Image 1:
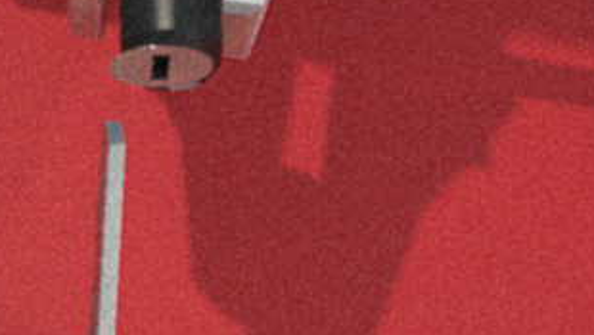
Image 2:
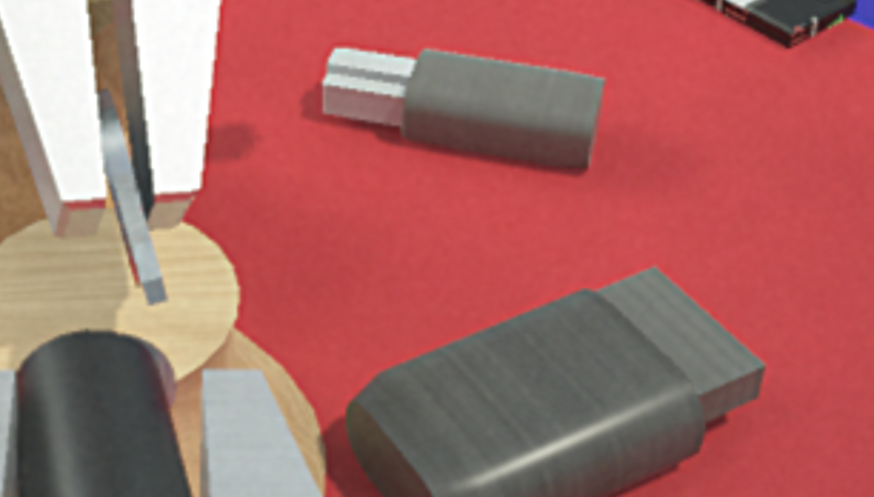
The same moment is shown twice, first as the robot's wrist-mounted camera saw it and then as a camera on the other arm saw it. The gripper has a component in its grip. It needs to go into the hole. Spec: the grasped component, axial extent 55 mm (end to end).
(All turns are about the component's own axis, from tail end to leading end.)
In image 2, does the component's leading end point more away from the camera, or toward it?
toward

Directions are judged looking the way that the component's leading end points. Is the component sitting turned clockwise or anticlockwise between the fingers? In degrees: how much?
clockwise, 11.3 degrees

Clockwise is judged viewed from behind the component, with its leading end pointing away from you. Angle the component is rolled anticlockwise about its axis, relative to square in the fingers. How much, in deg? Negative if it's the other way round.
-11.3

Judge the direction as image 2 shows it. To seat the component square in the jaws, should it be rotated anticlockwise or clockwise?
clockwise
